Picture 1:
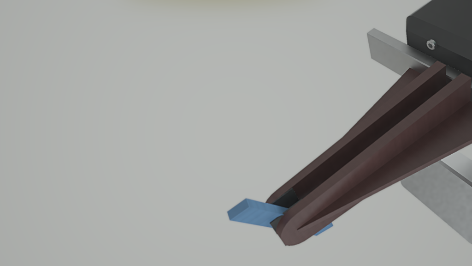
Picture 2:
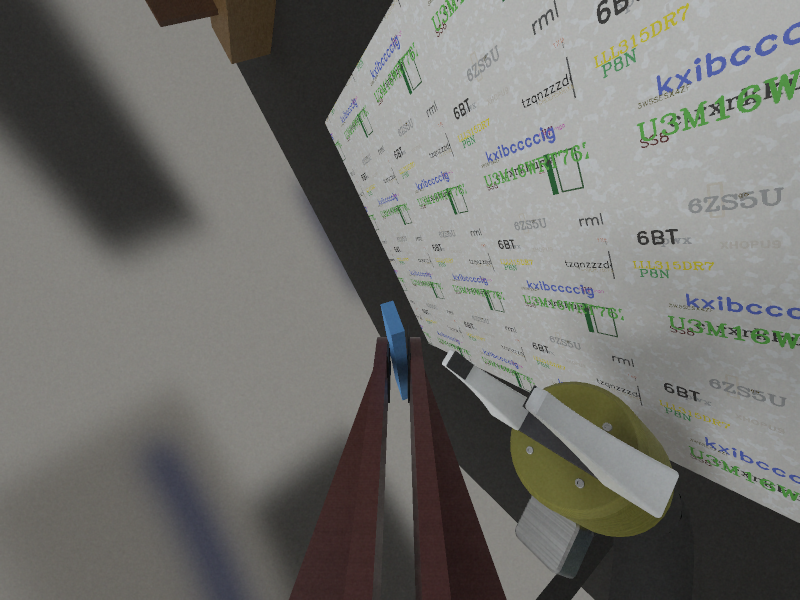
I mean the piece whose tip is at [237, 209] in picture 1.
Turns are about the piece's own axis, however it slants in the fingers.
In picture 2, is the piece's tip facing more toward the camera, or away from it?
away
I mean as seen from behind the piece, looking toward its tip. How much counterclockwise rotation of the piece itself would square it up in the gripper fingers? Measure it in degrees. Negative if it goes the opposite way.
-18
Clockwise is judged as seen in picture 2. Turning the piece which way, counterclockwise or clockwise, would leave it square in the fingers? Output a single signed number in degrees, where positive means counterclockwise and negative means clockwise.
-18
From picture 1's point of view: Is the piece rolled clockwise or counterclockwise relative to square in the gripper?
clockwise
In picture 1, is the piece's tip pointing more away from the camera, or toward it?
toward
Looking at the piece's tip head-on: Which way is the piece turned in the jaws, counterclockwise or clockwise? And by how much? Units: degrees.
18 degrees clockwise
